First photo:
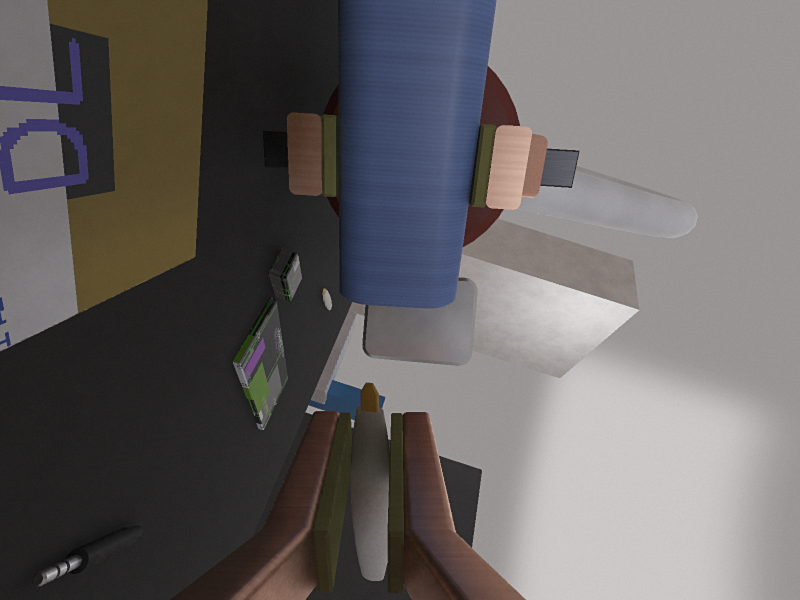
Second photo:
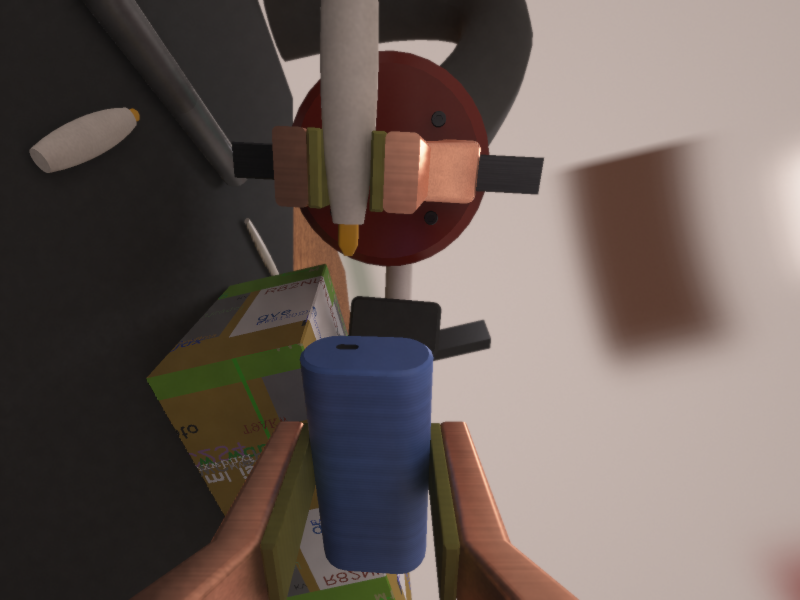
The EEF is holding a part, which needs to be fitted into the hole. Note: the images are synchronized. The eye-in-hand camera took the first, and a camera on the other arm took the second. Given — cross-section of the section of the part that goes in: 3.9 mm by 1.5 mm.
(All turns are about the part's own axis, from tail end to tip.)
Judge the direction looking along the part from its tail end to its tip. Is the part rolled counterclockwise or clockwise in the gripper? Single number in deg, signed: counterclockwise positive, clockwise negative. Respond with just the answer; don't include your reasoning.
12
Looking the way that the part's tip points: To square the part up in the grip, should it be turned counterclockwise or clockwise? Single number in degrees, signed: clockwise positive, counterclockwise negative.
12
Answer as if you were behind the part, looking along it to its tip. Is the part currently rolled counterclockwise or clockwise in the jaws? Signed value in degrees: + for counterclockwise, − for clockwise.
12
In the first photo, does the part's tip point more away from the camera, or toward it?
toward
